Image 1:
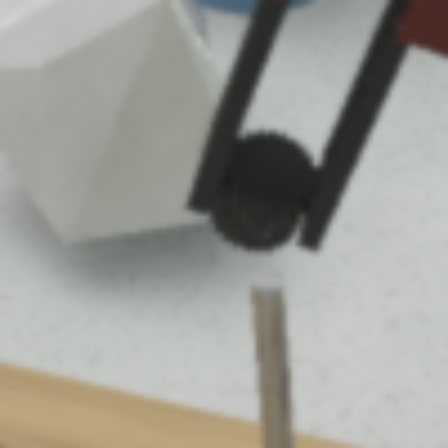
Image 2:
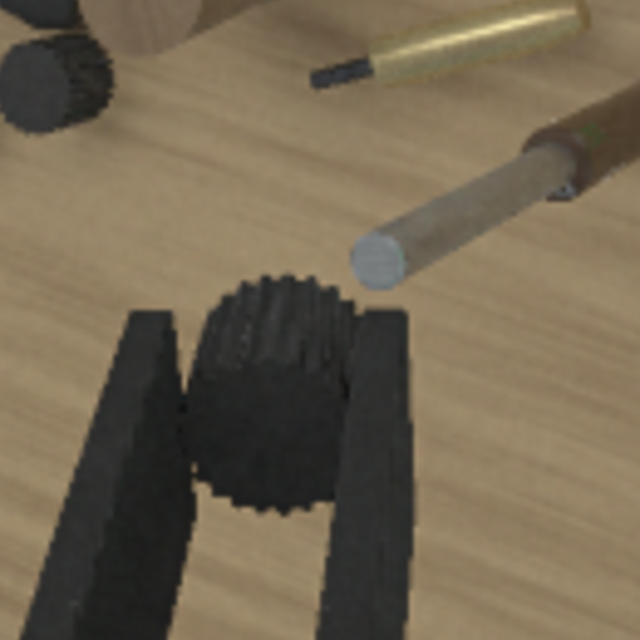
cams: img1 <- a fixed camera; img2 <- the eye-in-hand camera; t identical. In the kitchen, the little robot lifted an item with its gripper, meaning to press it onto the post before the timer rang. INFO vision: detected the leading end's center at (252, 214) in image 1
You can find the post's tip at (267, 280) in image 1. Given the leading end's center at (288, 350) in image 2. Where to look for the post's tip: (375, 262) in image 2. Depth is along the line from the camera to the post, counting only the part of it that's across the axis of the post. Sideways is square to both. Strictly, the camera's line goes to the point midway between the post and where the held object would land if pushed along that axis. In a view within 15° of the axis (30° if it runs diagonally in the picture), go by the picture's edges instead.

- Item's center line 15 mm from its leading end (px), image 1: (271, 168)
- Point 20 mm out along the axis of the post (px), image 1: (261, 195)
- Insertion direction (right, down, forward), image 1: [0.00, 0.75, 0.66]
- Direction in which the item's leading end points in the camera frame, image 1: [-0.30, 0.50, 0.81]
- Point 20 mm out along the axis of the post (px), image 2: (289, 310)
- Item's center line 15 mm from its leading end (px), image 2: (271, 438)
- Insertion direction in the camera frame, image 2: [0.32, -0.32, 0.89]
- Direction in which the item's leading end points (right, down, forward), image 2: [-0.02, -0.57, 0.82]
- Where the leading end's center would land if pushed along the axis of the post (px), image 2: (368, 302)
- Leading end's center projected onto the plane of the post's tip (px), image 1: (258, 294)
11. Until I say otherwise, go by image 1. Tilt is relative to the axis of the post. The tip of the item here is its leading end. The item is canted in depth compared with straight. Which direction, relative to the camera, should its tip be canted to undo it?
Toward the camera
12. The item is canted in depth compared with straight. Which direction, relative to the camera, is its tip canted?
Away from the camera
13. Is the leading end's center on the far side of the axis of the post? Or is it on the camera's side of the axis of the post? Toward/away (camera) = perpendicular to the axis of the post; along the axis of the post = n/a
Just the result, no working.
Camera's side
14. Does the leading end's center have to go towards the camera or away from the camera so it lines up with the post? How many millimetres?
Away, 4.2 mm
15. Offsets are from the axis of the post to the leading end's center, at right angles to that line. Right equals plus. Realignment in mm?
1.7 mm
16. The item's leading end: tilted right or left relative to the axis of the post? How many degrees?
Left, 16 degrees
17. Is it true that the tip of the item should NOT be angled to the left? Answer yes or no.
yes
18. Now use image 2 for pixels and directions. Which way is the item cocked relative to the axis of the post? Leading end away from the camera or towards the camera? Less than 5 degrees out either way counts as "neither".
Away
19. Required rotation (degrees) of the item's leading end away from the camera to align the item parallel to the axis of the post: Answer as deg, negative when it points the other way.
-9
